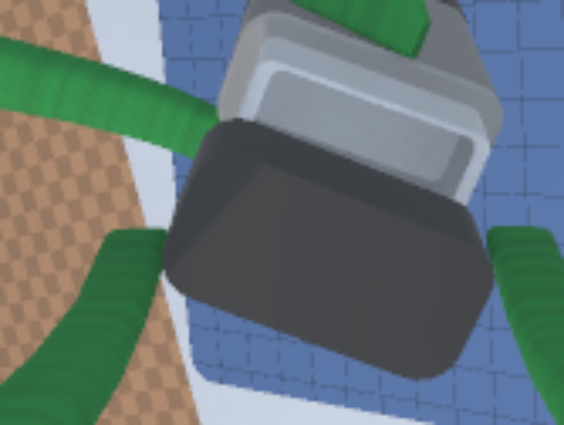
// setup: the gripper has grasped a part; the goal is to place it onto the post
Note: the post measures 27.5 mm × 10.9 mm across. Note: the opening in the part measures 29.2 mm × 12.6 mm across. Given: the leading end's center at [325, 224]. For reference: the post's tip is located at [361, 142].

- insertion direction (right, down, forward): [0.03, -0.35, 0.94]
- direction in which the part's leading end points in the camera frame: [0.00, -0.33, 0.94]
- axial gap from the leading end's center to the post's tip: 0.6 mm
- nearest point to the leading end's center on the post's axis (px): [361, 144]
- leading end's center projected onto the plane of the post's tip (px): [325, 222]
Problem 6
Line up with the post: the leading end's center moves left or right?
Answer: right
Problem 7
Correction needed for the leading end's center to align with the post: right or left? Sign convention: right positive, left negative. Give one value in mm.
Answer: 4.1
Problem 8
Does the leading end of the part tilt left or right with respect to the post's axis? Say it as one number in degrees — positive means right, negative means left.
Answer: -2
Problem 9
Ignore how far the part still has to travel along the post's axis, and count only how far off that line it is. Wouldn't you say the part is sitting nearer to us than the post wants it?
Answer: No
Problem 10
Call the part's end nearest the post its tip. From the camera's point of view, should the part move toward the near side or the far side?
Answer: Toward the near side.
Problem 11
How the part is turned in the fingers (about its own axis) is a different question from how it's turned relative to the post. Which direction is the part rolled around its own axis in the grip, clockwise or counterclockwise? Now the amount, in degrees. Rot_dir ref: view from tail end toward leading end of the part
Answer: clockwise, 23 degrees
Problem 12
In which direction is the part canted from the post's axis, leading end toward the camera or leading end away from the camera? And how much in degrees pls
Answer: away, 1 degree
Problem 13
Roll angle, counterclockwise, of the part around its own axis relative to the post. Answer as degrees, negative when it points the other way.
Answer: -2
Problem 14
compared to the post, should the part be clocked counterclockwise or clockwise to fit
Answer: counterclockwise
